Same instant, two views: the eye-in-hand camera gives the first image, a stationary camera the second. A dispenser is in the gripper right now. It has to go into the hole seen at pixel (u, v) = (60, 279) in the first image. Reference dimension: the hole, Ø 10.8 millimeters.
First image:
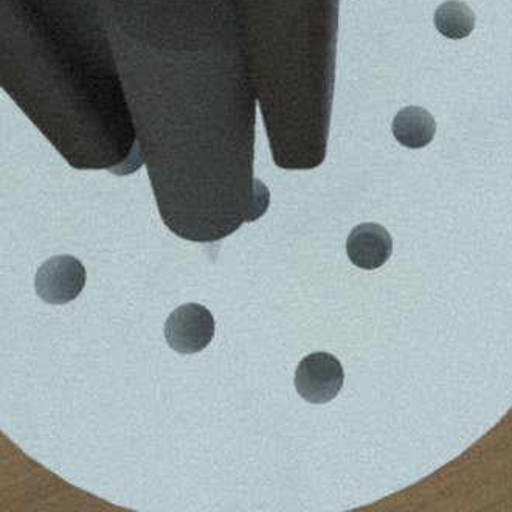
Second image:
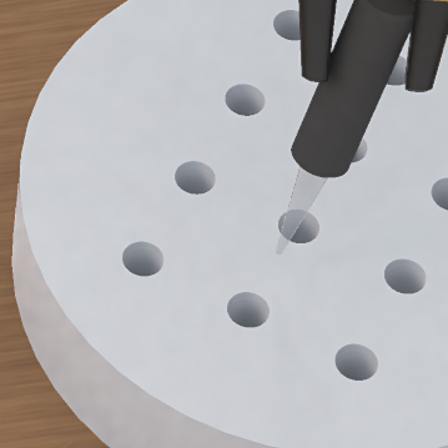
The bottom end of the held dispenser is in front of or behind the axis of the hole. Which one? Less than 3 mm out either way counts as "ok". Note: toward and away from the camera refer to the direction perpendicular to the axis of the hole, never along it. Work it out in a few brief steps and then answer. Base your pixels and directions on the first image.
The first image: tip at (213, 260), hole at (60, 279)
The second image: tip at (278, 252), hole at (143, 258)
Let g be the gap along the axis, d the offset away from the first image's camera, and s the offset downward in the first image
s ≈ -5.5 mm
In the first image it looks -27.7 mm out along the axis: 0.41 g + 0.91 d + 0.04 s = -27.7
In the second image it looks 7.7 mm out along the axis: 0.56 g + 0.02 d - 0.83 s = 7.7
Solving: g = 6.8 mm, d = -33.3 mm
So: In front
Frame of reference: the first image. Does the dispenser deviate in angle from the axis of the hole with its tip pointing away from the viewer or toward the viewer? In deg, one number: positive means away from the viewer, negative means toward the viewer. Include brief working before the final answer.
Tip at (213, 260)
50 mm back along its center line: (200, 149)
If it were straight, that would be at (125, 248)
The difference has a component of 54.3 px toward the viewer
At about 7.49 px/mm, that's 54.3 / 7.49 = 7.2 mm
Its back end leans asin(7.2 / 50) = 8° that way, so its tip points away from the viewer
So: 8
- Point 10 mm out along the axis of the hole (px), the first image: (36, 279)
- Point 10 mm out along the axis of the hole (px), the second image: (146, 237)
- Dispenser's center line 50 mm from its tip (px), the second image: (344, 102)
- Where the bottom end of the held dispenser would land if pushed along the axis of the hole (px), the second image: (275, 267)
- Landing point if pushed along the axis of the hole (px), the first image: (220, 261)
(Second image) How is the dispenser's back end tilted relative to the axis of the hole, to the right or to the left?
Right
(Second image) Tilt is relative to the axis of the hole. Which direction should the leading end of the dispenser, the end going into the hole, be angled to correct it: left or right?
right
